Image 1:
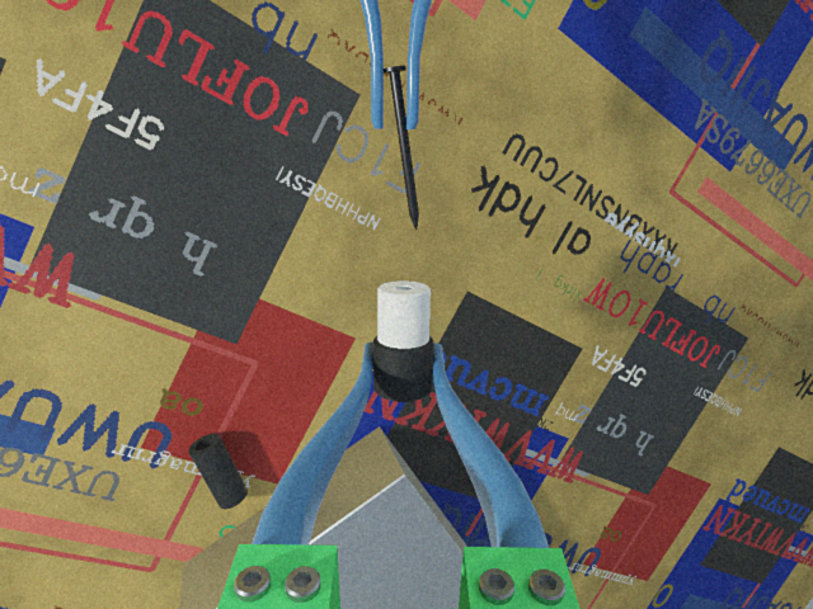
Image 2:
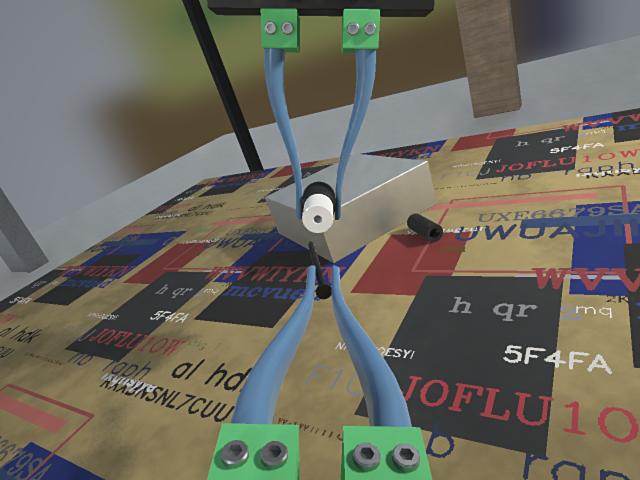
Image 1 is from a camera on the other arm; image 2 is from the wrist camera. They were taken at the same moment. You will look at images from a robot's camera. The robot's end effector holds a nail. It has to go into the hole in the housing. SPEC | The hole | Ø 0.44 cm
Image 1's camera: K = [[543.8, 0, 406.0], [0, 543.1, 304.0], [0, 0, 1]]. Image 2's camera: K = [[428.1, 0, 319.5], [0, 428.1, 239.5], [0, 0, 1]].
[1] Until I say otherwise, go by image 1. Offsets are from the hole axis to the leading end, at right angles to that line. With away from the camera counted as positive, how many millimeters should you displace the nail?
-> -4.1 mm

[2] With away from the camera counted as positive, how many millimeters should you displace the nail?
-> -4.1 mm

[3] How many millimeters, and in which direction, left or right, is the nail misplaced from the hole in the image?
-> 3.3 mm, right

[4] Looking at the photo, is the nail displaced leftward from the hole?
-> No

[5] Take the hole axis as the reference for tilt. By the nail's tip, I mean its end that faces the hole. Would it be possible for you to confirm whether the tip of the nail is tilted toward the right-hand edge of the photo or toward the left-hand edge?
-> It is tilted toward the right-hand edge.

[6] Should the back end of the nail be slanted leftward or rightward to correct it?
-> It should be slanted rightward.
